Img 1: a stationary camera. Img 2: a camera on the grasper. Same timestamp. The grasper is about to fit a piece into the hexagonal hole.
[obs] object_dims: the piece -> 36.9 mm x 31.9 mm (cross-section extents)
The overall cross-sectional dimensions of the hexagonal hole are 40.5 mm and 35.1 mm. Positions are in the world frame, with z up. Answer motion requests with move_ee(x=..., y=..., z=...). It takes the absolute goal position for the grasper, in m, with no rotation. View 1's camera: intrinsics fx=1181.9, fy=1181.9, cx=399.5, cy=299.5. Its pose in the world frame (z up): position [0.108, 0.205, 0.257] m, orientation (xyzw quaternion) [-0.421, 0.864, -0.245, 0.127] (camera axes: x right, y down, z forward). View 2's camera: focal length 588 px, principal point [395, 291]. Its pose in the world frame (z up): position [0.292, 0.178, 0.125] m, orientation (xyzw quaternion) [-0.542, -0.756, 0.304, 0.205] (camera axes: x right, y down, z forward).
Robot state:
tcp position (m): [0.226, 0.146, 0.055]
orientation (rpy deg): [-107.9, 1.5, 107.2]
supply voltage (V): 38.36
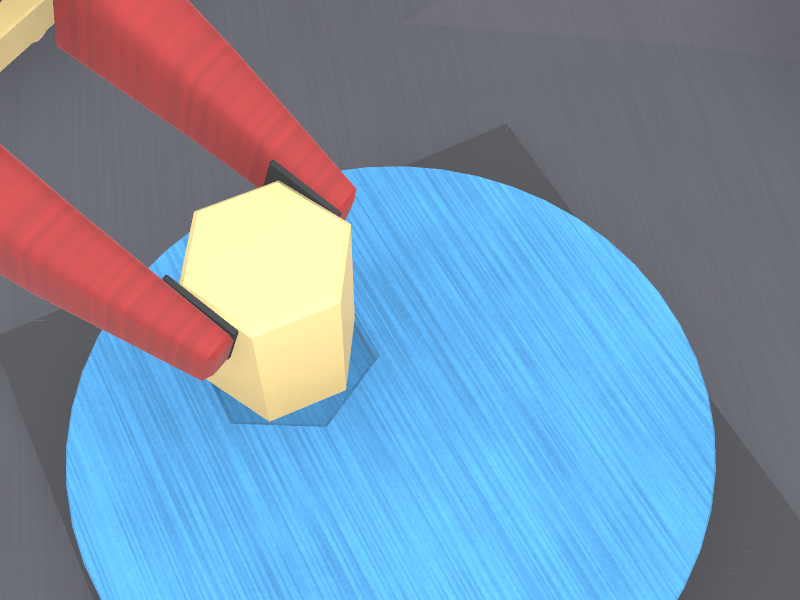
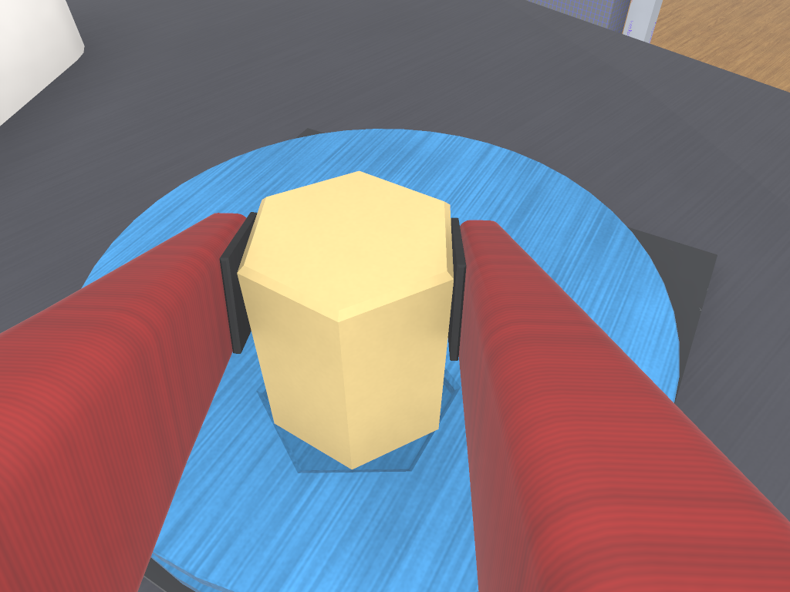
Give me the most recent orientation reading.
[-107.9, 1.5, 107.2]

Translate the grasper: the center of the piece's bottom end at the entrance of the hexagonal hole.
move_ee(x=0.225, y=0.145, z=0.054)
